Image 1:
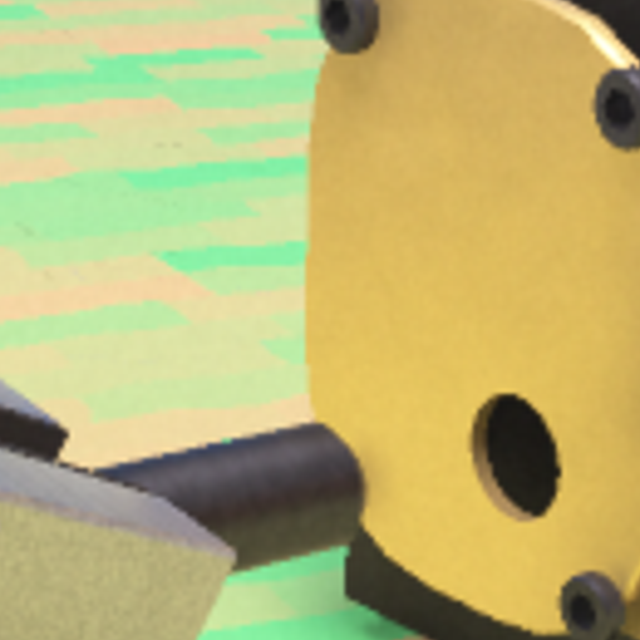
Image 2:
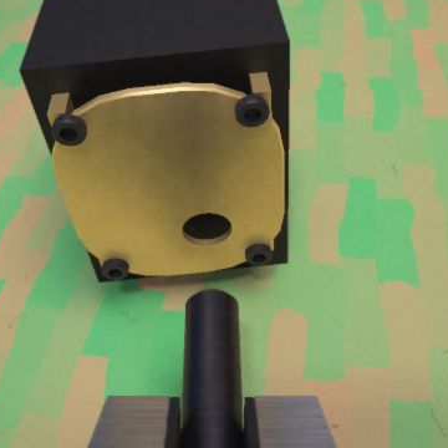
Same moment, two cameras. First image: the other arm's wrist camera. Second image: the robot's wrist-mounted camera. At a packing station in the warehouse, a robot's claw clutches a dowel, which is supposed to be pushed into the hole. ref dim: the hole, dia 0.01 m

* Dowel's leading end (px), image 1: [339, 481]
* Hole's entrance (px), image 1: [514, 457]
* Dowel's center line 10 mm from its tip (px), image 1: [222, 509]
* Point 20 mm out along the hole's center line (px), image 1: [310, 515]
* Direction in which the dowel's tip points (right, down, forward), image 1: [0.74, -0.25, 0.63]
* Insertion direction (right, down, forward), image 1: [0.70, -0.28, 0.66]
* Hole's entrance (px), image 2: [207, 229]
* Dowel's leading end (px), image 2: [212, 299]
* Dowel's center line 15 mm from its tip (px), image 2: [212, 383]
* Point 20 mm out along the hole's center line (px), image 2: [213, 318]
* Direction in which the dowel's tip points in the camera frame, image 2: [0.00, -0.67, 0.75]
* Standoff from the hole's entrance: 18 mm
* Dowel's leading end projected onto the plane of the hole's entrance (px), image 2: [206, 222]
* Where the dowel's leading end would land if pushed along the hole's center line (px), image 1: [517, 432]
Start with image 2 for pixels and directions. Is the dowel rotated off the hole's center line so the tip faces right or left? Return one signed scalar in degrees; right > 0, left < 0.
4
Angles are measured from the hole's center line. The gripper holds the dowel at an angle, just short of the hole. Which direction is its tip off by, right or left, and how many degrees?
Right, 4 degrees
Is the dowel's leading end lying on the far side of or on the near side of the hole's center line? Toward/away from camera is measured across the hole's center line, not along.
Near side
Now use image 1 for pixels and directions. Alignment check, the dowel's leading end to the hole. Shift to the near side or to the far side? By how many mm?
1 mm to the far side
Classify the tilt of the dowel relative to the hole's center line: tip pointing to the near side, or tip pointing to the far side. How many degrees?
3 deg to the near side
